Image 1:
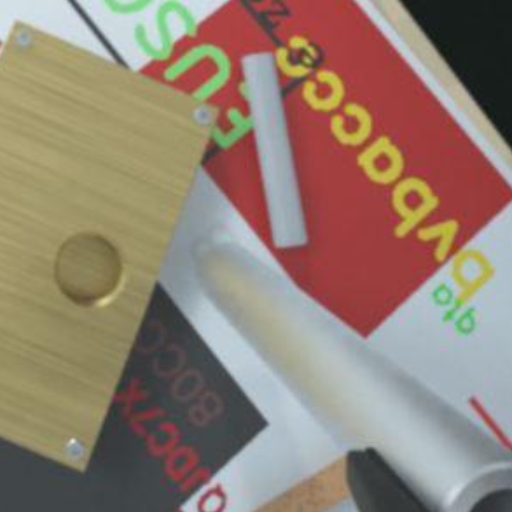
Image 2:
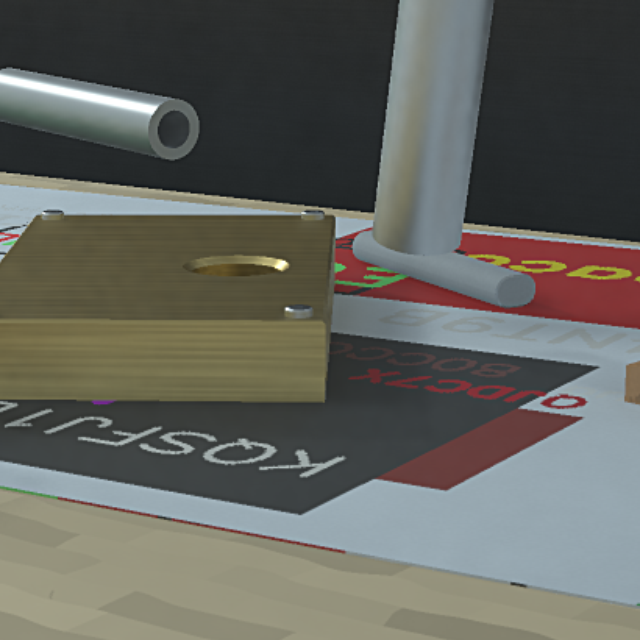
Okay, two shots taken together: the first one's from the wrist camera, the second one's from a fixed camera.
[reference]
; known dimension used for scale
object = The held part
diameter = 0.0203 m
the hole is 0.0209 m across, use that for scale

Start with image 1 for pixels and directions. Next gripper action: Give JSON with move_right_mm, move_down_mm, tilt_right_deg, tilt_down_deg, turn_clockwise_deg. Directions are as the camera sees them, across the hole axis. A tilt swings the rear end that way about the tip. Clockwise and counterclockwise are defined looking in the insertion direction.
{"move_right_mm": -43.4, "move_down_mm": -1.4, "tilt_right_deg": 0, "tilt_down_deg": -13, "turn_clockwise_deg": 0}
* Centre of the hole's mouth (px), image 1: [91, 268]
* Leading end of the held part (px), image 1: [226, 273]
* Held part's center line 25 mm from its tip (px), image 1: [256, 301]
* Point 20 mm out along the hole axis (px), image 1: [101, 274]
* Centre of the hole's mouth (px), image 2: [236, 265]
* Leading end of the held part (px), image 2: [416, 237]
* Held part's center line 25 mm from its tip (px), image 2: [429, 135]
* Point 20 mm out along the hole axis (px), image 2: [235, 177]
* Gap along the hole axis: 3.5 mm
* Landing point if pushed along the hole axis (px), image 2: [415, 252]
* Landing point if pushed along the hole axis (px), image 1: [222, 272]
